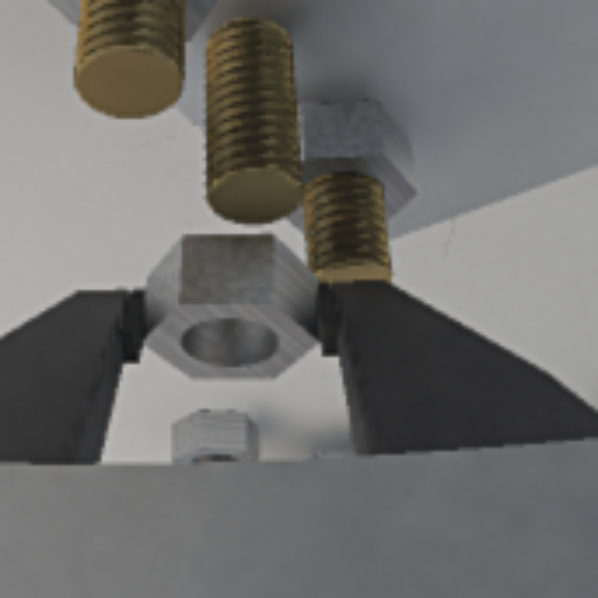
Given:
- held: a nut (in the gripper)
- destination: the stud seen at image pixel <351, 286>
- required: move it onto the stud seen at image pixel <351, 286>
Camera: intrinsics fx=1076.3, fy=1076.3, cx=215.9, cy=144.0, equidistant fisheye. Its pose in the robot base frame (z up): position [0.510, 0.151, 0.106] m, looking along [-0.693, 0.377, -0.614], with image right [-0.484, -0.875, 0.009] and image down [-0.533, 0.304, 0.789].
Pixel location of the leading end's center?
[232, 274]
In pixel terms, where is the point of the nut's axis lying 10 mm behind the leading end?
[230, 342]
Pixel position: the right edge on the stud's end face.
[392, 284]
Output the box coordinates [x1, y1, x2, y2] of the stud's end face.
[309, 264, 392, 307]
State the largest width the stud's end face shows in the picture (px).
84
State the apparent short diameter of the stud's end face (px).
42
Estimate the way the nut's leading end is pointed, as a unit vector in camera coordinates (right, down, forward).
[0.03, -0.77, 0.64]
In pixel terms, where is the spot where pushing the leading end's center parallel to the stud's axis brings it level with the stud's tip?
[231, 261]
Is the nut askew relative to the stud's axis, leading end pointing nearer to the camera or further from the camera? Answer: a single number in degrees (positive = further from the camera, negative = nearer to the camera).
1.9
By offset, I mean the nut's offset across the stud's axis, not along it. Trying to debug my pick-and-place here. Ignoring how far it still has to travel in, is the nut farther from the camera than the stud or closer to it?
Closer
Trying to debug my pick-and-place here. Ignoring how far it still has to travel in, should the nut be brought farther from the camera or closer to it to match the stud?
Farther
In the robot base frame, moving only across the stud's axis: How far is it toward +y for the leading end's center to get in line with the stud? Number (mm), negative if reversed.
-10.9
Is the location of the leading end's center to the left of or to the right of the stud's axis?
Left
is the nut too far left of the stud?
yes
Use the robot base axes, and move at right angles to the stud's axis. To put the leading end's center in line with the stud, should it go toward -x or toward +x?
-x
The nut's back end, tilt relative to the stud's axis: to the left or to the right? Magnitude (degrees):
2.2° left
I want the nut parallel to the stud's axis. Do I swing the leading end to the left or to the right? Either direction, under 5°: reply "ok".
ok
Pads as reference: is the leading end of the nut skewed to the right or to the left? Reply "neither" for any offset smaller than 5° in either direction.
neither
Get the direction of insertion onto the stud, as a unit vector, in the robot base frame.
[0.00, 0.00, -1.00]
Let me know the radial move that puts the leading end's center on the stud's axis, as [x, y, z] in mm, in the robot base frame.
[-14.1, -10.9, 0.0]
